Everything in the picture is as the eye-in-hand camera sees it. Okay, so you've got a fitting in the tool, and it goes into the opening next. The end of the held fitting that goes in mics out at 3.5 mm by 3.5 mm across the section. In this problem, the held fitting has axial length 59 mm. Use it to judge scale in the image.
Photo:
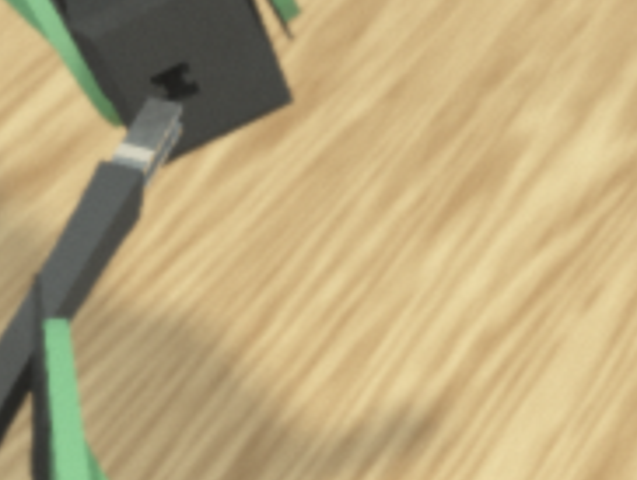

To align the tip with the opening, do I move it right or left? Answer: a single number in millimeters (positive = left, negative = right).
-2

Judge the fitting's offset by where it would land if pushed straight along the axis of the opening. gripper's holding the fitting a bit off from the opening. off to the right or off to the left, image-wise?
to the left

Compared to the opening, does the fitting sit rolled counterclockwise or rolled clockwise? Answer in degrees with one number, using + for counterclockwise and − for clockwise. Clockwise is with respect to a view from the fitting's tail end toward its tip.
-29

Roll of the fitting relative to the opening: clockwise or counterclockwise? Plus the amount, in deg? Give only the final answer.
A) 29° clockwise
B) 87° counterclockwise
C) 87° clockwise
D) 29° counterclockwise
A

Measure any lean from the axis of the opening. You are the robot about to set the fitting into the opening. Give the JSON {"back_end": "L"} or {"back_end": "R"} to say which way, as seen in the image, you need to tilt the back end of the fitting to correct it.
{"back_end": "R"}

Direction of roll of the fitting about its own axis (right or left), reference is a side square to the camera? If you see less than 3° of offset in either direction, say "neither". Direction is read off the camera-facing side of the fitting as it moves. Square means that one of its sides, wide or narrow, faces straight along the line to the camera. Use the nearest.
left

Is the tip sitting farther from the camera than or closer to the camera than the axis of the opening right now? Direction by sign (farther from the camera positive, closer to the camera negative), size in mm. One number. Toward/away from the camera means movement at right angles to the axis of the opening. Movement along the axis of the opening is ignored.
0

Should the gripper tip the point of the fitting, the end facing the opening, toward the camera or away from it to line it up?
Away from it

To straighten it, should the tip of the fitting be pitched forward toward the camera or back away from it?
The tip should be pitched back away from the camera.
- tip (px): (165, 113)
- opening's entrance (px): (175, 85)
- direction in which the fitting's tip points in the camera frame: [0.42, -0.70, 0.58]
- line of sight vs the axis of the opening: 25°
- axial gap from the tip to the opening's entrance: 5 mm
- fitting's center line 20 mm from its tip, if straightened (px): (187, 207)
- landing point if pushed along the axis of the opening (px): (160, 92)
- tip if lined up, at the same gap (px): (181, 106)
